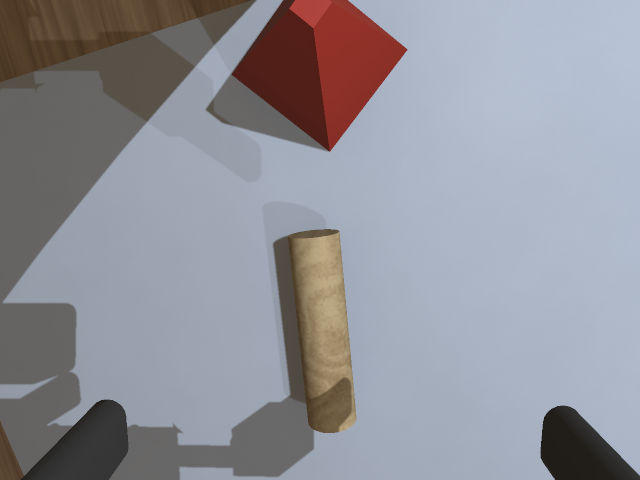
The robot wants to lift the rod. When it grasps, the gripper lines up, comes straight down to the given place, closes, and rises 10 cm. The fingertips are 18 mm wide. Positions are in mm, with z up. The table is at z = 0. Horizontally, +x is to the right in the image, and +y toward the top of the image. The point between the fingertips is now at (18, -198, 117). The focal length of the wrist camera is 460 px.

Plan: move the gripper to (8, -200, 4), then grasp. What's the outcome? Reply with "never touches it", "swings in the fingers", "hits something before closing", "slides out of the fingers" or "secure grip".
secure grip
